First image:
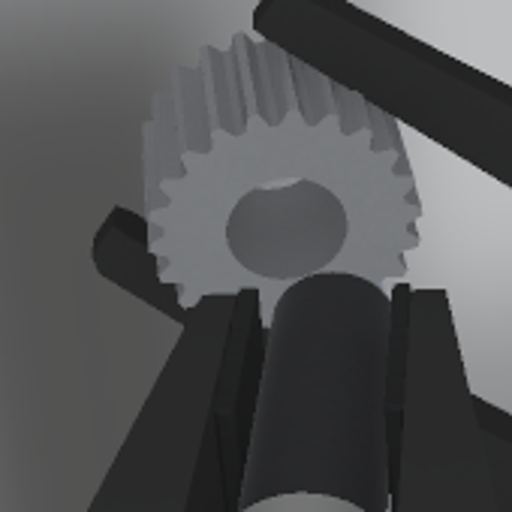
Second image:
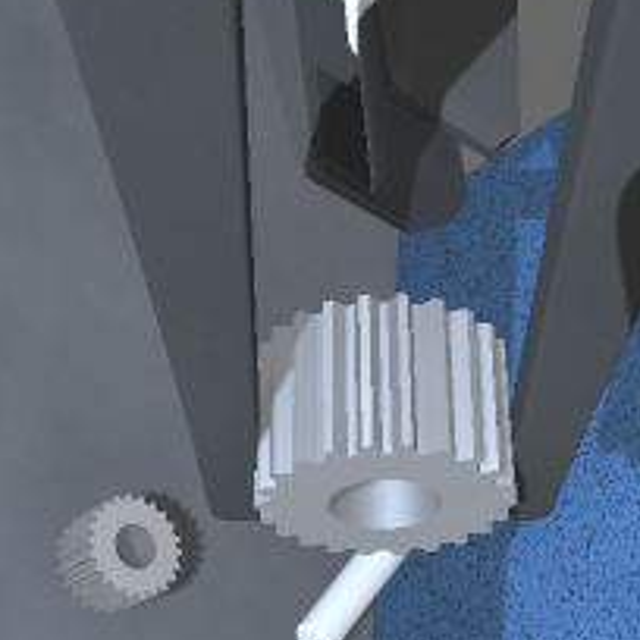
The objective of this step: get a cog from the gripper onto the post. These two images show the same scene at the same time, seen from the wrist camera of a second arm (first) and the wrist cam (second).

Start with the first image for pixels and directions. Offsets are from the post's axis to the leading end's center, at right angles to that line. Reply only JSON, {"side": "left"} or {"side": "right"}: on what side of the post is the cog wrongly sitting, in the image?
{"side": "left"}
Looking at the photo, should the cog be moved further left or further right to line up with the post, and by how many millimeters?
Further right, 5.6 mm
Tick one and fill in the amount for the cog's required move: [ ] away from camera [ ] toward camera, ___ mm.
Toward camera, 4.0 mm
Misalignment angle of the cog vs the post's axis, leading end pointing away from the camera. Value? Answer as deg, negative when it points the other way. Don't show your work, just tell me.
+3
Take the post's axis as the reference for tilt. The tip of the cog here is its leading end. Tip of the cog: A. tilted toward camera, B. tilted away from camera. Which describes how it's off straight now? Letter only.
B
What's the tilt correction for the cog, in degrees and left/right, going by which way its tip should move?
11° left
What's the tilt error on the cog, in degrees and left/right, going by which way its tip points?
11° right
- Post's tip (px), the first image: (335, 326)
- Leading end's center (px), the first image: (287, 229)
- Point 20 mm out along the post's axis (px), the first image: (348, 213)
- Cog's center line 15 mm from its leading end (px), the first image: (272, 151)
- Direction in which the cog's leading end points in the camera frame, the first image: [0.20, 0.55, -0.81]
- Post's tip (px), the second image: (420, 196)
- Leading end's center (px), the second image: (381, 362)
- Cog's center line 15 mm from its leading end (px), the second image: (384, 487)
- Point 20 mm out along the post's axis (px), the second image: (438, 324)
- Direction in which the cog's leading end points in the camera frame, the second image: [0.00, -0.90, 0.43]
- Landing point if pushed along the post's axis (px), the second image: (366, 219)
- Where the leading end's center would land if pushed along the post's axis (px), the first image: (264, 355)
